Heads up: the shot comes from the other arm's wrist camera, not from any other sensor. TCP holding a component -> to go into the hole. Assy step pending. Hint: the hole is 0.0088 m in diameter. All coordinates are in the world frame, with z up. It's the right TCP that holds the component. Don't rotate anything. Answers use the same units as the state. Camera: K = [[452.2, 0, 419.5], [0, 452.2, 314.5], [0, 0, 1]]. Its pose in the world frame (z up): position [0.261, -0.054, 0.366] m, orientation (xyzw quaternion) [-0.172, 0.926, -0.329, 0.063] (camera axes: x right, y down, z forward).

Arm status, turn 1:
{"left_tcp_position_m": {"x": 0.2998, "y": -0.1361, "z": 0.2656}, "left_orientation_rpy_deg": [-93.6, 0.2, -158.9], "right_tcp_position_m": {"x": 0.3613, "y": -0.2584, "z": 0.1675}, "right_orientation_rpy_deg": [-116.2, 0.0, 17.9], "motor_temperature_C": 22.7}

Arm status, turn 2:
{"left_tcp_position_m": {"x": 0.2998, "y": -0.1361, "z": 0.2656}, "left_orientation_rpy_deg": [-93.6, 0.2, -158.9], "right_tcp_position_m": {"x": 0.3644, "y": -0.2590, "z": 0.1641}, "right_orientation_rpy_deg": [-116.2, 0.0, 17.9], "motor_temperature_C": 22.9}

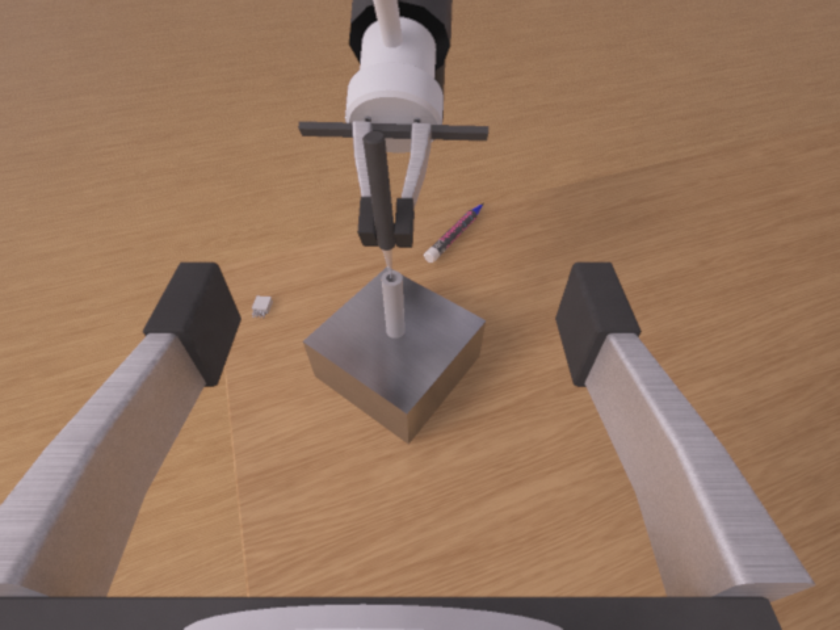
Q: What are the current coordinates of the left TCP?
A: {"x": 0.2998, "y": -0.1361, "z": 0.2656}

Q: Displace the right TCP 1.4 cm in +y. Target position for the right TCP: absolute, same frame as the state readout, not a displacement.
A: {"x": 0.3644, "y": -0.2450, "z": 0.1641}

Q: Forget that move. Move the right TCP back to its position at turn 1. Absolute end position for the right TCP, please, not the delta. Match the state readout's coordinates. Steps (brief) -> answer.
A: Now at {"x": 0.3644, "y": -0.2590, "z": 0.1641}
Move by {"x": -0.0031, "y": 0.0006, "z": 0.0034}
x: 0.3644 - 0.0031 = 0.3613
y: -0.2590 + 0.0006 = -0.2584
z: 0.1641 + 0.0034 = 0.1675
So: {"x": 0.3613, "y": -0.2584, "z": 0.1675}
